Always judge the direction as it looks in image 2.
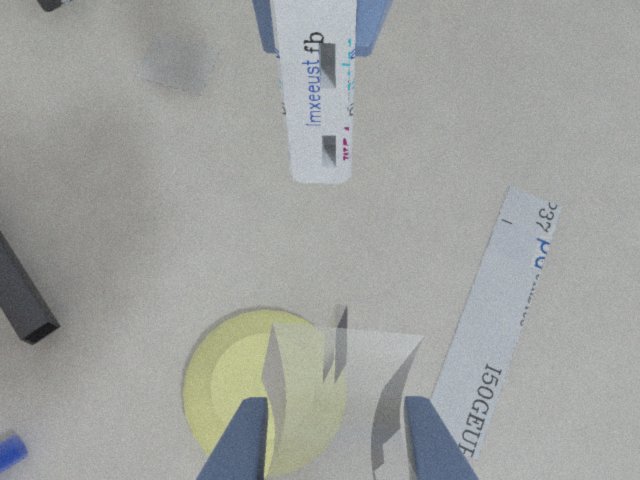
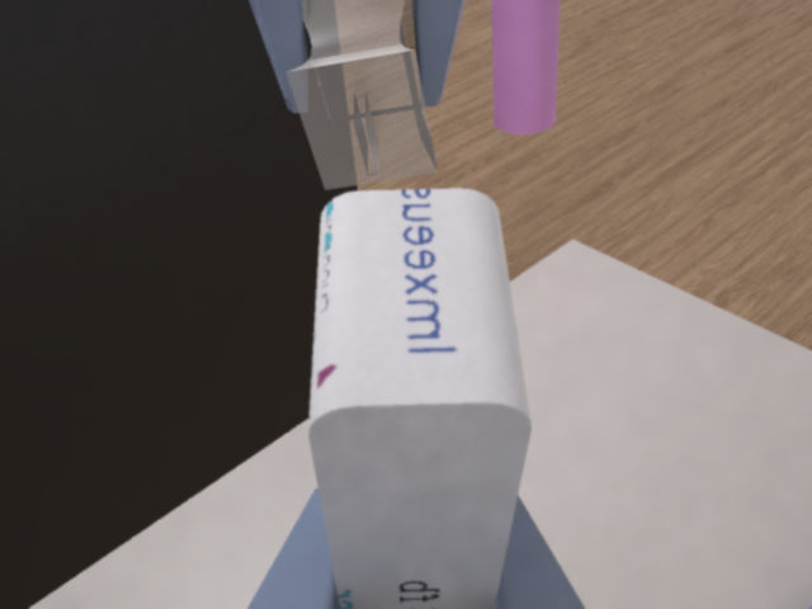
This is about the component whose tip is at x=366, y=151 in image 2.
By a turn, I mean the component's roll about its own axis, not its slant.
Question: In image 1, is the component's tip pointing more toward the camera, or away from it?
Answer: Away

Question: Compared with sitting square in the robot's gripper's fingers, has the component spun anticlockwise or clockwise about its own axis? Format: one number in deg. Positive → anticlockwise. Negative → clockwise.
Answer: 10
